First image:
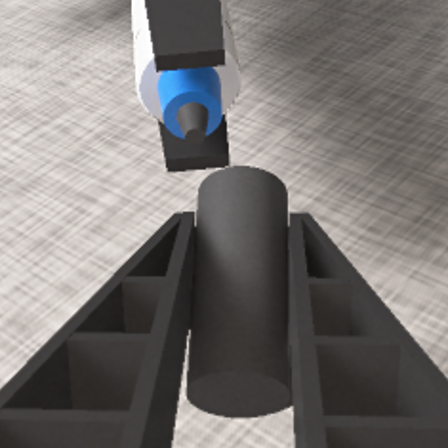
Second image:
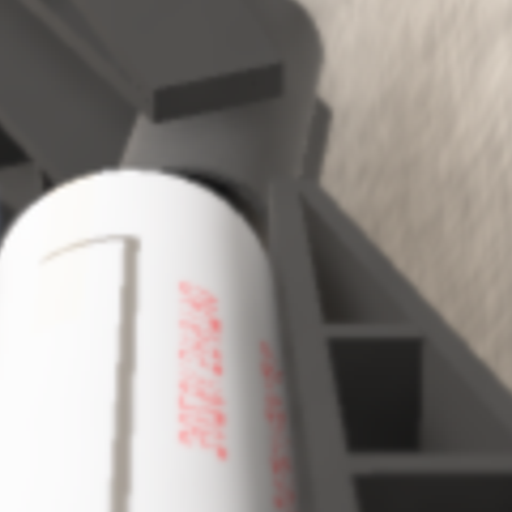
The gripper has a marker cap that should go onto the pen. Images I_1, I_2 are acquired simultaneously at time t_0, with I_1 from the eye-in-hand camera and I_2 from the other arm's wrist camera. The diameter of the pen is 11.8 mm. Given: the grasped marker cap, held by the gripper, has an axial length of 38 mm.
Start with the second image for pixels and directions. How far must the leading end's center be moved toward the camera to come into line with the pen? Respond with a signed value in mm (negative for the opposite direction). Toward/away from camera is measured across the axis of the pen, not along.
6.7
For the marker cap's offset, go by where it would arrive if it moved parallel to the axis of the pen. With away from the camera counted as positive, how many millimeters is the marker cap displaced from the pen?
6.7 mm
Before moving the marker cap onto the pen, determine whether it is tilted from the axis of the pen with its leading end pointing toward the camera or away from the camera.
Away
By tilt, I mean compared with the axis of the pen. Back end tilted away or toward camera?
toward
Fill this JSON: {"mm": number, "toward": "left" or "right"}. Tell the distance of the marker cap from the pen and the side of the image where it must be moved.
{"mm": 4.2, "toward": "left"}
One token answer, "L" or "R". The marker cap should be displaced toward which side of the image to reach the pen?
L
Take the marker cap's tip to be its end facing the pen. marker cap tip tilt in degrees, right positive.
-9
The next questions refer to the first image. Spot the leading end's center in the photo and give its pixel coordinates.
(242, 193)
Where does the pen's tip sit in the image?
(195, 136)
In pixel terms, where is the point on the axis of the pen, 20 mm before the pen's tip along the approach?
(205, 214)
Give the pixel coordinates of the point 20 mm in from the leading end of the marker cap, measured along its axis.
(240, 294)
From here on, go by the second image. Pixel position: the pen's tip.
(135, 221)
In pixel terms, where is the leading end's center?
(189, 245)
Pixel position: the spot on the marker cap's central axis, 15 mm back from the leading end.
(214, 160)
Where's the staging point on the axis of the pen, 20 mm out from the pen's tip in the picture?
(139, 133)
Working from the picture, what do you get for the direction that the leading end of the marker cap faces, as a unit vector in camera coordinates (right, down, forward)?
[-0.22, 0.48, -0.85]
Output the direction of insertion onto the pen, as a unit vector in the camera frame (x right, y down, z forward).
[-0.07, 0.36, -0.93]
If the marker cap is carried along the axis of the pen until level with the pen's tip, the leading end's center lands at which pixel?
(190, 303)
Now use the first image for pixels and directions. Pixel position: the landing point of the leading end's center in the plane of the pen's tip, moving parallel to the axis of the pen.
(235, 150)
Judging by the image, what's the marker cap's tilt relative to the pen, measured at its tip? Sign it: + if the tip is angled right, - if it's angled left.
8°
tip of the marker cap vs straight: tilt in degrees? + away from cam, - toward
-9°
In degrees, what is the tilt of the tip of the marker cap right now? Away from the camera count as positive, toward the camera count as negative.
-9°
